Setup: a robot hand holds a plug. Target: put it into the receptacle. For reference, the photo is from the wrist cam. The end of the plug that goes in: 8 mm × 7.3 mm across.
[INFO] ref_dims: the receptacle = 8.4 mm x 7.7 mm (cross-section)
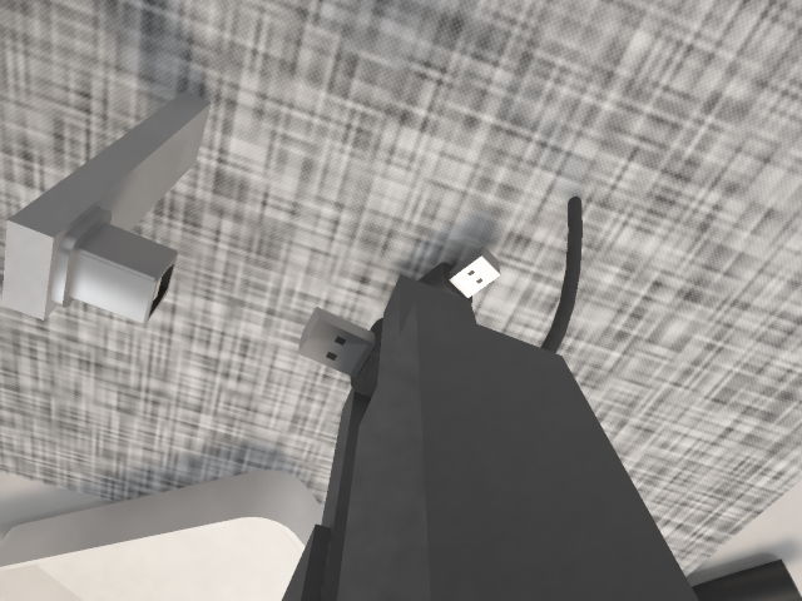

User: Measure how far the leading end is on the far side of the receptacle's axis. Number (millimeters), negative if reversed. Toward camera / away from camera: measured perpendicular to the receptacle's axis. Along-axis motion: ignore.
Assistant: -1.2

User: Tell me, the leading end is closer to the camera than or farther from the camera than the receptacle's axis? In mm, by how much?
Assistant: 1.2 mm closer

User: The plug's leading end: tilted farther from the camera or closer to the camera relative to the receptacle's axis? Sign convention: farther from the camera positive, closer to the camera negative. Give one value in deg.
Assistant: -5

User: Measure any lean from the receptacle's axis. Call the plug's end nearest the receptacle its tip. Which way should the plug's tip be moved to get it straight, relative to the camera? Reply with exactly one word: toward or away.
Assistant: away

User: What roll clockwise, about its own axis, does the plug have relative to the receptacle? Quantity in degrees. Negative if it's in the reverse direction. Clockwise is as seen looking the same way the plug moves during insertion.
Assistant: +14

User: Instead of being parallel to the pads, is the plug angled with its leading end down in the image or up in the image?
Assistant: up

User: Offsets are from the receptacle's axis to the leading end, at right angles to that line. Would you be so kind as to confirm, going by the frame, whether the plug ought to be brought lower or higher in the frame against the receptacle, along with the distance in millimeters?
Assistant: Lower, 3.1 mm

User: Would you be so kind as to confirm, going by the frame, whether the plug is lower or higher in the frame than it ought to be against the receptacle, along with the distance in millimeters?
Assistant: Higher, 3.1 mm

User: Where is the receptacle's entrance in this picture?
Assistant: (162, 288)

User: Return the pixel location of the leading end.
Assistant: (308, 326)

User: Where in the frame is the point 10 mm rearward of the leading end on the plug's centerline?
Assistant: (356, 348)

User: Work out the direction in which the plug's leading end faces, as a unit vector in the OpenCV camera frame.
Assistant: [-0.87, -0.42, -0.27]

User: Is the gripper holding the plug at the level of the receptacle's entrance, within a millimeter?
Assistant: no

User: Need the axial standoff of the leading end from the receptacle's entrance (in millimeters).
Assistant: 26.2

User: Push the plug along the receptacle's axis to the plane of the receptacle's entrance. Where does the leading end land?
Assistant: (168, 271)

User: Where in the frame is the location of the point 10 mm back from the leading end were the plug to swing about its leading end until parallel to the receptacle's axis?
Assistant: (358, 346)
